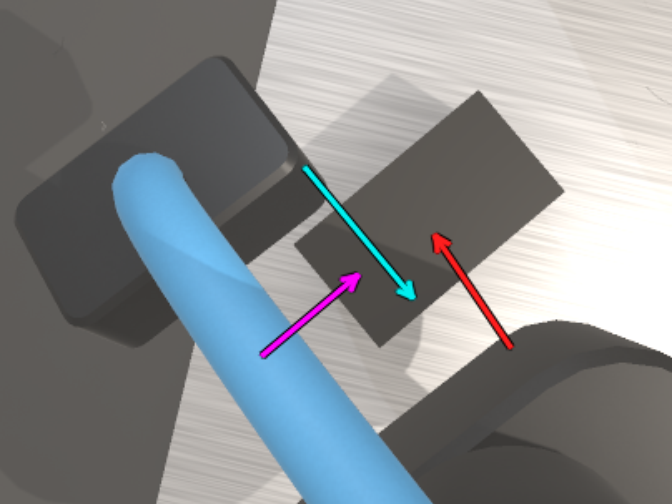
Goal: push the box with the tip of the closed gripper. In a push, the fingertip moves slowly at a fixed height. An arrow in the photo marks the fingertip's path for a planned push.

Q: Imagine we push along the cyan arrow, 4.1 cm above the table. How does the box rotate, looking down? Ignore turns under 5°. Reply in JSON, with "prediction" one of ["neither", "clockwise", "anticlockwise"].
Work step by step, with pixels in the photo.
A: The push goes from (305, 168) to (412, 297).
In the photo, it goes mostly down.
The center of mass is at (425, 220).
The push's line passes left of the center of mass.
Pushing down, left of the center of mass, turns it counterclockwise.
Answer: {"prediction": "anticlockwise"}
